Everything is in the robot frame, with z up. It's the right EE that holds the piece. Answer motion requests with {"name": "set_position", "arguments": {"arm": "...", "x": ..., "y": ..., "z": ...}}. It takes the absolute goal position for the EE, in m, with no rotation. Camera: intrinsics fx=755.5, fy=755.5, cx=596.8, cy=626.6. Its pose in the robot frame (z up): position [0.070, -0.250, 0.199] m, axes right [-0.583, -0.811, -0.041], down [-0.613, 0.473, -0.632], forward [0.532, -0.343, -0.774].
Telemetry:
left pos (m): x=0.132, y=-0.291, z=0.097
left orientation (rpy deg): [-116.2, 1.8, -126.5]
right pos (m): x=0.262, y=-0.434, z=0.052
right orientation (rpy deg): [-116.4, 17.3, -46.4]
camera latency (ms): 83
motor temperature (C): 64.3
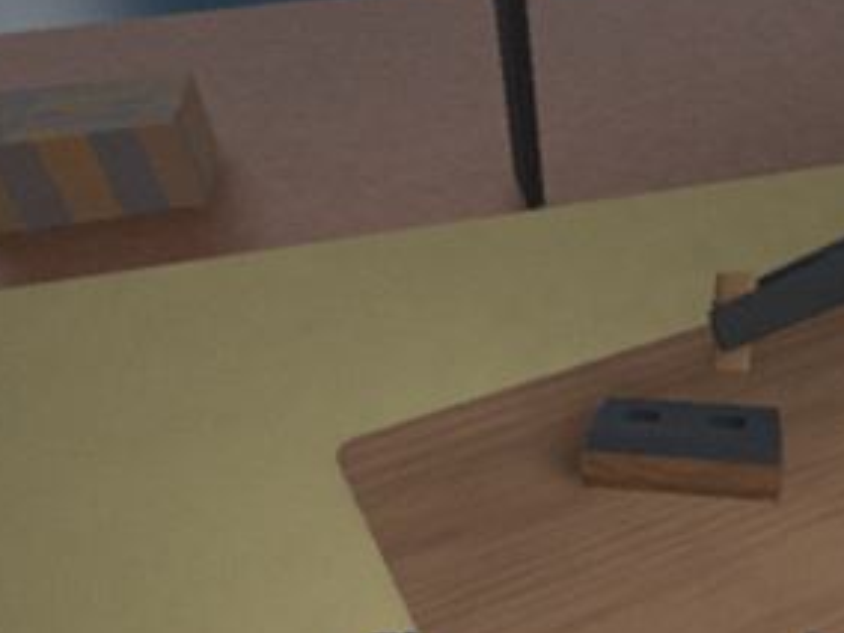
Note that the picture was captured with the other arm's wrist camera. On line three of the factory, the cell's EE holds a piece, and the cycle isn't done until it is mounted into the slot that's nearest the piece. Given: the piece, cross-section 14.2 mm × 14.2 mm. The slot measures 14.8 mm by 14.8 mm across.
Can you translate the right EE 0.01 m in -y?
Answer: {"name": "set_position", "arguments": {"arm": "right", "x": 0.262, "y": -0.444, "z": 0.052}}

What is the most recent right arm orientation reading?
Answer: [-116.4, 17.3, -46.4]
